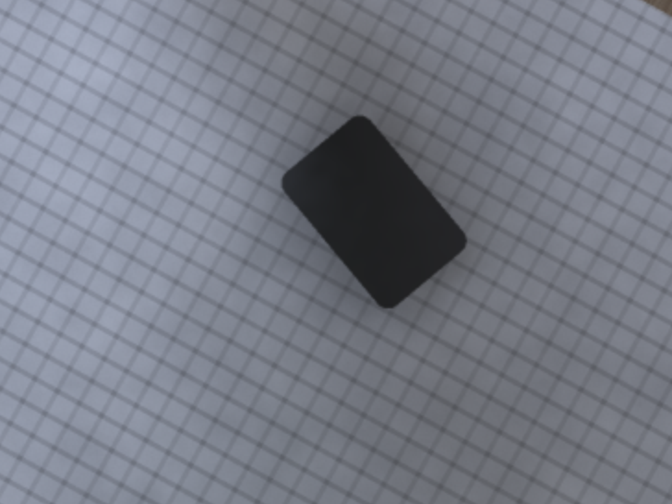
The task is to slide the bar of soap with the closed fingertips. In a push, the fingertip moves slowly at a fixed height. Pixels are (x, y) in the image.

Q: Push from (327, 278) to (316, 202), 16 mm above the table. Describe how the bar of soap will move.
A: It slides, and turns clockwise by about 15° (seen from above).
